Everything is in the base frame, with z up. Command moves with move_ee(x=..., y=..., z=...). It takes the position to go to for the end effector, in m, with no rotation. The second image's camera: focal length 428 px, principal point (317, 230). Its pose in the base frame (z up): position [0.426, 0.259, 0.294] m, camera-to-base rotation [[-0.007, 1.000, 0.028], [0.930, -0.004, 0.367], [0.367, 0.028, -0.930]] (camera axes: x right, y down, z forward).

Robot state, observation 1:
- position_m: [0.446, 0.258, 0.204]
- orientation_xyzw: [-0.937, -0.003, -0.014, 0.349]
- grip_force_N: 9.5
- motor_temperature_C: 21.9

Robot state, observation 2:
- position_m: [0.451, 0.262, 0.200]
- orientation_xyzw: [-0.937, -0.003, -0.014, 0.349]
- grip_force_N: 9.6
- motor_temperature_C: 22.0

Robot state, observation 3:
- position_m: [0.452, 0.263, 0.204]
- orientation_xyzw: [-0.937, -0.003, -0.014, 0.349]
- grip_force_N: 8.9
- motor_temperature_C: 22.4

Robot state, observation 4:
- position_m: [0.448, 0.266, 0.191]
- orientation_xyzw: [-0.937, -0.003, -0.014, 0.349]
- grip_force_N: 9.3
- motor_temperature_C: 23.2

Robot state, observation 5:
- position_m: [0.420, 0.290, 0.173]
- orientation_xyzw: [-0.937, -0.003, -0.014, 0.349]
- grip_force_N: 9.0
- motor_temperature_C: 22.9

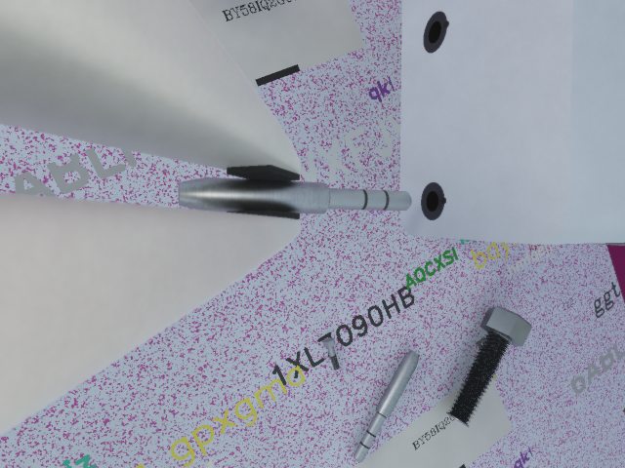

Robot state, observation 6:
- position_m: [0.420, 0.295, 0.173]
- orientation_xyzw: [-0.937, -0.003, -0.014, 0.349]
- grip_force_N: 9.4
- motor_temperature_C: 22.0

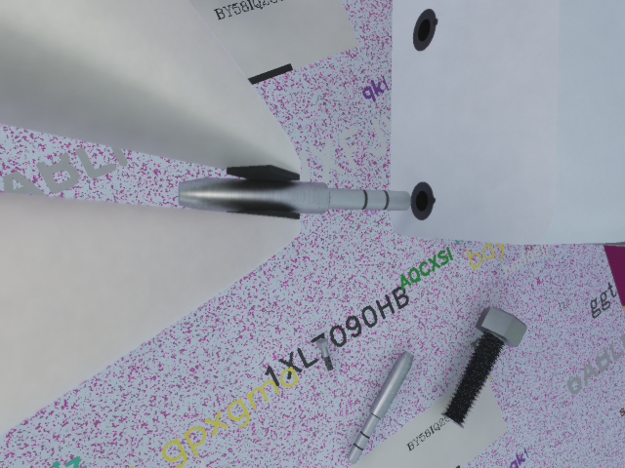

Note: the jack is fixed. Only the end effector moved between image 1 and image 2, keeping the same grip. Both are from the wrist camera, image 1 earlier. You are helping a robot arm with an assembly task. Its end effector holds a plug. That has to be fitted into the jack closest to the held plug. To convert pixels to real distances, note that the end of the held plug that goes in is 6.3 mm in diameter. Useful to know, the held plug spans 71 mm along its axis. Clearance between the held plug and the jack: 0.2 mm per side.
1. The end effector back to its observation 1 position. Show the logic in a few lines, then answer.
Now at [0.420, 0.295, 0.173]
Move by [0.026, -0.037, 0.031]
x: 0.420 + 0.026 = 0.446
y: 0.295 - 0.037 = 0.258
z: 0.173 + 0.031 = 0.204
Answer: move_ee(x=0.446, y=0.258, z=0.204)
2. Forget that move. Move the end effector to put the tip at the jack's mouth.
move_ee(x=0.420, y=0.298, z=0.176)
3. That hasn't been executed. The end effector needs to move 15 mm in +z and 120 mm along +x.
move_ee(x=0.540, y=0.295, z=0.188)
